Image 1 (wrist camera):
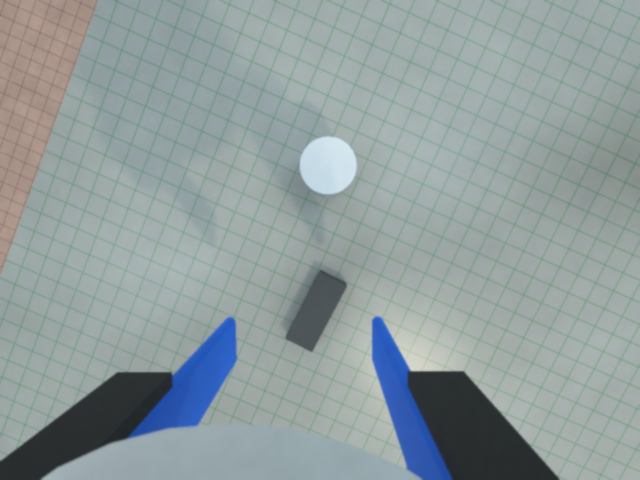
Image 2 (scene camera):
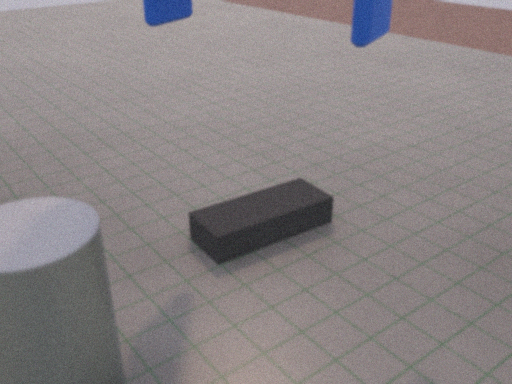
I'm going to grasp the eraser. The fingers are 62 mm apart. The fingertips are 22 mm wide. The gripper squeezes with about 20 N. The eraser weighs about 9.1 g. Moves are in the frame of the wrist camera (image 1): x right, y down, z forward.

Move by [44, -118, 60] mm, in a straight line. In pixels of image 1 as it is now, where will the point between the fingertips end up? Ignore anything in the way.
[375, 129]

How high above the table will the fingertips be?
5 mm

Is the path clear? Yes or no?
No
